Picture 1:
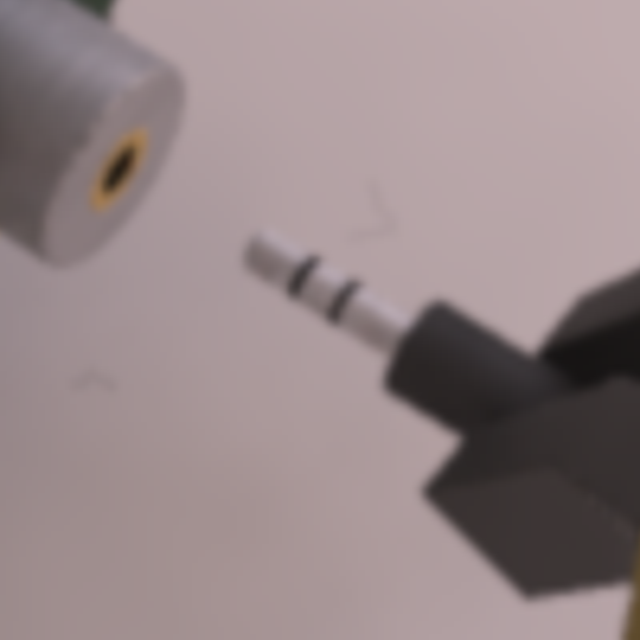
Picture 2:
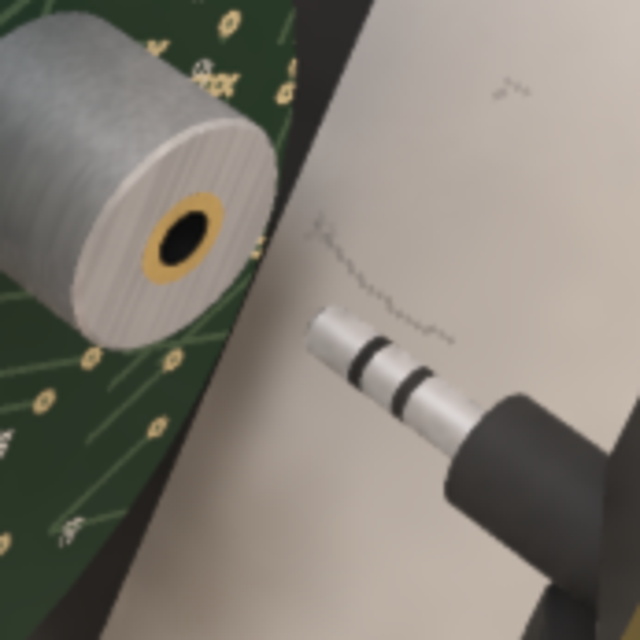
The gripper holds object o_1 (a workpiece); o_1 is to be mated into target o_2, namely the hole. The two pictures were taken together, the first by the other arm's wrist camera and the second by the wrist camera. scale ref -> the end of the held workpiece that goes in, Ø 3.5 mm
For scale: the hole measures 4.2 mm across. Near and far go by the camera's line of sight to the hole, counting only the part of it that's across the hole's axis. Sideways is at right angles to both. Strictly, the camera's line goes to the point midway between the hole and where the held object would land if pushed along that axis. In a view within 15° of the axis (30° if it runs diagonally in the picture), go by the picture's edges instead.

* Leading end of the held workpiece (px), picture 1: x=253, y=246
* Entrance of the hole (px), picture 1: x=118, y=169
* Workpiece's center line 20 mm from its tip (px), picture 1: x=483, y=388
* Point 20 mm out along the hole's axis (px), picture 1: x=343, y=309
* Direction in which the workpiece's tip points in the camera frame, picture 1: [-0.80, -0.52, 0.31]
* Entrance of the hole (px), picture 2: x=183, y=238
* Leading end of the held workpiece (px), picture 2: x=319, y=324
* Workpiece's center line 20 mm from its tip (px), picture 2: x=566, y=506
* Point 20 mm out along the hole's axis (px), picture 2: x=411, y=407
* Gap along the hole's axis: 11.7 mm
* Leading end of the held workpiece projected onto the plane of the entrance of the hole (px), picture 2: x=189, y=229
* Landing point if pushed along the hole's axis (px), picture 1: x=124, y=165
